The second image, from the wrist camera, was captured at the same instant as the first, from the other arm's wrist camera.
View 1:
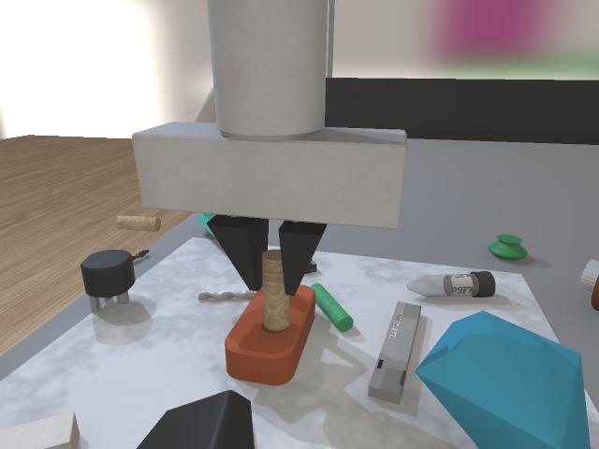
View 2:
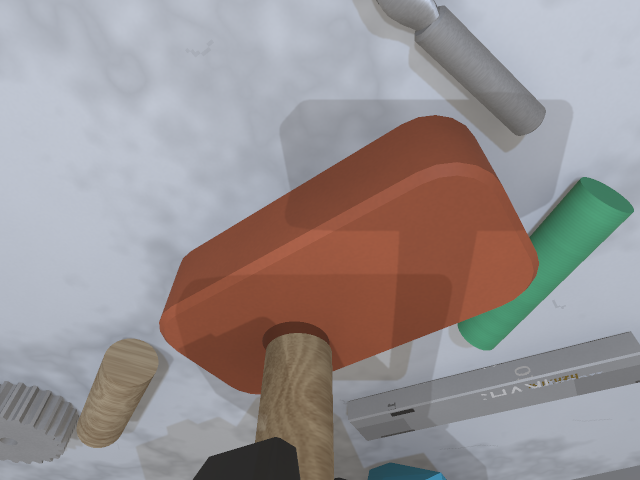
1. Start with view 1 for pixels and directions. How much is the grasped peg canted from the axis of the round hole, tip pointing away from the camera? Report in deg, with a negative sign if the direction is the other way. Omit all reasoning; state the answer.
0
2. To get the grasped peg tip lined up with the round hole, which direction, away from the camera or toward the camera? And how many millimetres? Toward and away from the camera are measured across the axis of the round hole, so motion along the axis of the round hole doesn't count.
0.4 mm away
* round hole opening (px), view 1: (274, 325)
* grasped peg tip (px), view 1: (276, 323)
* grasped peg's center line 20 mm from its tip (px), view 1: (276, 296)
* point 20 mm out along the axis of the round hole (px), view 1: (274, 299)
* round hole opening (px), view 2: (295, 342)
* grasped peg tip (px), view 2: (298, 353)
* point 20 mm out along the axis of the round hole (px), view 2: (291, 418)
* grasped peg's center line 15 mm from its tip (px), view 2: (296, 410)
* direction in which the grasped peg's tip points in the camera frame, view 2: [0.01, -0.65, 0.76]
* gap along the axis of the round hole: 2.4 mm
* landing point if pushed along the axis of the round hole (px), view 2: (299, 345)
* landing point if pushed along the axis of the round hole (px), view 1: (276, 326)
